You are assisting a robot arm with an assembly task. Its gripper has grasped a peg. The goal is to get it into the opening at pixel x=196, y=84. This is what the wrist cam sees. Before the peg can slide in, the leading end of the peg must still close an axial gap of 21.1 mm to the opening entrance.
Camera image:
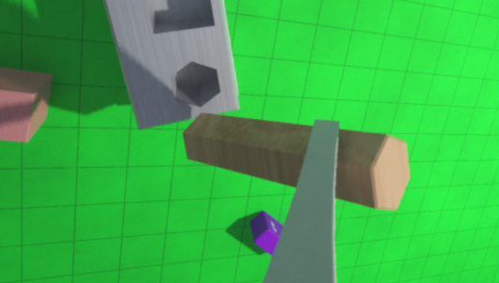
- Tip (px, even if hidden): (204,137)
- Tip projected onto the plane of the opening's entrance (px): (203,118)
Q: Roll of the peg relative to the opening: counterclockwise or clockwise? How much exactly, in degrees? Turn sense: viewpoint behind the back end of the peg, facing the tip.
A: 4° clockwise
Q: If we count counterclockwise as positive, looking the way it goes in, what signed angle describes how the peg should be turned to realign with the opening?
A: 4°
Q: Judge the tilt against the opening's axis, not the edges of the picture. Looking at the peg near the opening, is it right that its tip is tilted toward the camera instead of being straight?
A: No
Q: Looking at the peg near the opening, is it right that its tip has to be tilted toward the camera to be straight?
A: Yes
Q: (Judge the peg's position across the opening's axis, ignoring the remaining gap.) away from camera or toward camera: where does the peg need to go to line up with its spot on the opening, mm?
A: toward camera, 19 mm
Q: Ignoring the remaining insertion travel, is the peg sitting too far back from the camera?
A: Yes.
